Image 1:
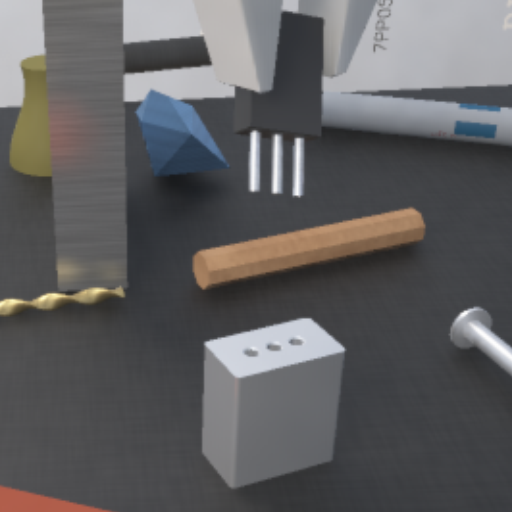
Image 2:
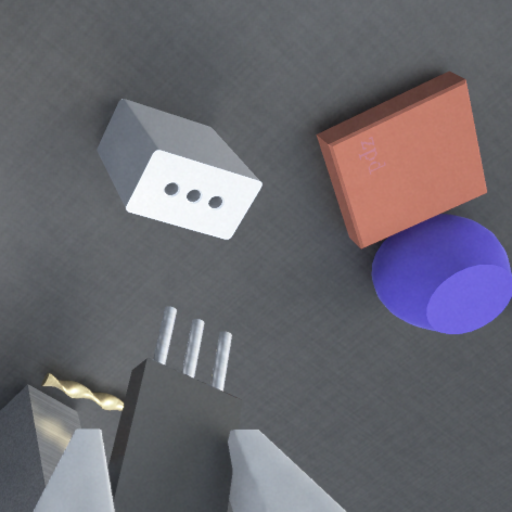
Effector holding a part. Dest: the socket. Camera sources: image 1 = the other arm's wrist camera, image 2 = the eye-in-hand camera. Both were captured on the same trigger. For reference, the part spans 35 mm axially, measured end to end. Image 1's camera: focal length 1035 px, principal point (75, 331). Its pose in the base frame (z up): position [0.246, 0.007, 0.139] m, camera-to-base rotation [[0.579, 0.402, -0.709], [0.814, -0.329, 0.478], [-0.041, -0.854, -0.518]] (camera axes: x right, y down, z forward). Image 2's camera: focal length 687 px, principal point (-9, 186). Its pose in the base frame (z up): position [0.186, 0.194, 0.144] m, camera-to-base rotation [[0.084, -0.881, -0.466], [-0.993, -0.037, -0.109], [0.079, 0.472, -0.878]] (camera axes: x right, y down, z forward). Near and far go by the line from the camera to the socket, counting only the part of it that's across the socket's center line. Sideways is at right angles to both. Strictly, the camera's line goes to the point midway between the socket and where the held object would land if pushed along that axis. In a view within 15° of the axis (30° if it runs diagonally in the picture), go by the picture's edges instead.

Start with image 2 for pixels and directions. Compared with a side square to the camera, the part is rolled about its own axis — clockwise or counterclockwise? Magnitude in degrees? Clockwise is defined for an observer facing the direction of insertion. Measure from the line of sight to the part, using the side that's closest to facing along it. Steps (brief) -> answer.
Across its leading end, its midline runs from (165, 307) to (230, 336)
Square to the camera, that would run from (162, 313) to (235, 330)
So it's rolled about 22° clockwise
So: 22 deg clockwise
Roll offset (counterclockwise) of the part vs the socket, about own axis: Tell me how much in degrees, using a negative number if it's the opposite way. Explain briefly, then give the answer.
Across its leading end, its midline runs from (165, 307) to (230, 336)
Matched to the socket, that would run from (166, 306) to (229, 337)
So it's rolled about 2° counterclockwise
So: 2
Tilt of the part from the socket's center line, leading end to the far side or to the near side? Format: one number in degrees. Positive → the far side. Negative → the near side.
-7
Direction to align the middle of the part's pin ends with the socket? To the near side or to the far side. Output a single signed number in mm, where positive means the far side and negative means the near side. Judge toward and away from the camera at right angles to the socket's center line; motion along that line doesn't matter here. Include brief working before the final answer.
Image 2: leading end at (198, 322), socket at (194, 196)
Image 1: leading end at (276, 193), socket at (274, 346)
Let g be the gap along the axis, d the offset away from image 2's camera, and s the offset to the right in image 2
s ≈ -11.1 mm
In image 2 it looks 18.0 mm out along the axis: 0.58 g + 0.81 d + 0.05 s = 18.0
In image 1 it looks 29.9 mm out along the axis: 0.85 g + 0.05 d - 0.53 s = 29.9
Solving: g = 28.1 mm, d = 2.8 mm
So: -2.8
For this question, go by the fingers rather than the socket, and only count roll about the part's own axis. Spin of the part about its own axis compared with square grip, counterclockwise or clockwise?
clockwise
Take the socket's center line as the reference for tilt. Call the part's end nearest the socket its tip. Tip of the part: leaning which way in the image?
Right
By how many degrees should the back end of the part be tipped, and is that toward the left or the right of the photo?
33°, toward the right.
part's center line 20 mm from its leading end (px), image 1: (278, 93)
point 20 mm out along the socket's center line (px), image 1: (280, 257)
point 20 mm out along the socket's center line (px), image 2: (232, 251)
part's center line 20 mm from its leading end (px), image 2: (176, 434)
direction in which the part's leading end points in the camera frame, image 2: [0.34, -0.74, 0.58]
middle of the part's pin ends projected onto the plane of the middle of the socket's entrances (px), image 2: (151, 233)
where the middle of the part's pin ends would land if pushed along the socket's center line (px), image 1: (268, 317)
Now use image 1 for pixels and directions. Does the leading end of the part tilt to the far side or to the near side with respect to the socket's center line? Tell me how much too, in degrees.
34 deg to the near side
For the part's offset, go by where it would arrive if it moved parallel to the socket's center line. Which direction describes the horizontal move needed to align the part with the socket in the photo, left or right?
Right
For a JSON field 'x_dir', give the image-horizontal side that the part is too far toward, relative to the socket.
left
